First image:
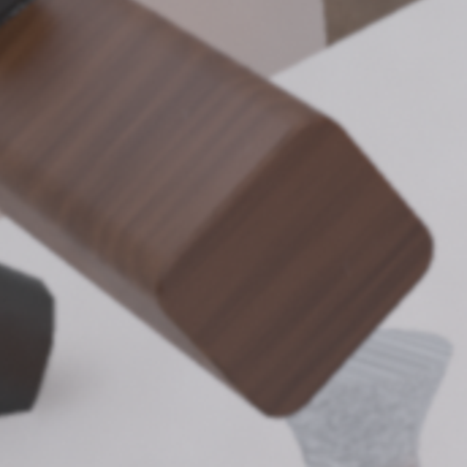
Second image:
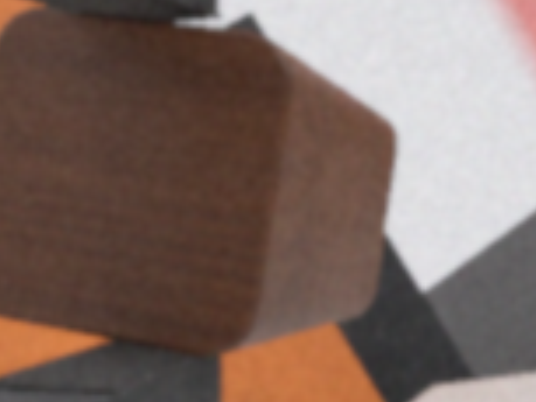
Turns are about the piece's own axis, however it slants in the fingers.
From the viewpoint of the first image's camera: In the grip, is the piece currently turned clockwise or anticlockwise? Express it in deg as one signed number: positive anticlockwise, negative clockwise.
+9
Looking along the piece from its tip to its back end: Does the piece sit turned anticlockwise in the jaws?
yes
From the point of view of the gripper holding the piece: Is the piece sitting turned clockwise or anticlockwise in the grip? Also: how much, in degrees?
clockwise, 9°
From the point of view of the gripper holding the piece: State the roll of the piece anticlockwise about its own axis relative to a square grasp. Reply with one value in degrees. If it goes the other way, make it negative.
-9
